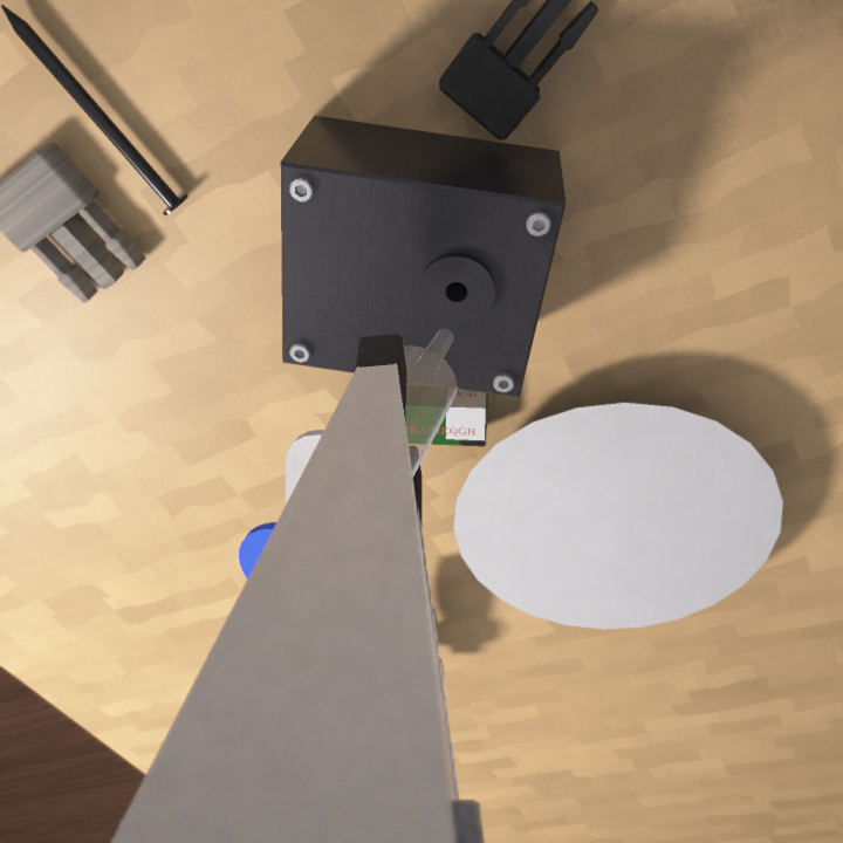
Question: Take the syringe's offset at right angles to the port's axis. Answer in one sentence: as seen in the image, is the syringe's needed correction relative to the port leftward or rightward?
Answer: Its needed correction is rightward.

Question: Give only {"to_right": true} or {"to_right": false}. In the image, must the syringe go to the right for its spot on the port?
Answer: {"to_right": true}

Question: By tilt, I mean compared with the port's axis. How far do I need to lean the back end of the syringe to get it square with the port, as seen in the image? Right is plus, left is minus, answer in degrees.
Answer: 13°

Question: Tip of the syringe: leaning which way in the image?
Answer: Right

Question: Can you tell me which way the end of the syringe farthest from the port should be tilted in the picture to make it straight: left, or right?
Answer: Right

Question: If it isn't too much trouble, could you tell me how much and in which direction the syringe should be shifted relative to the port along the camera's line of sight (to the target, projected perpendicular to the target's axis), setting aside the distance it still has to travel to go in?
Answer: 2.3 mm toward the camera

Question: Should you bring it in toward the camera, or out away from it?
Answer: In toward the camera
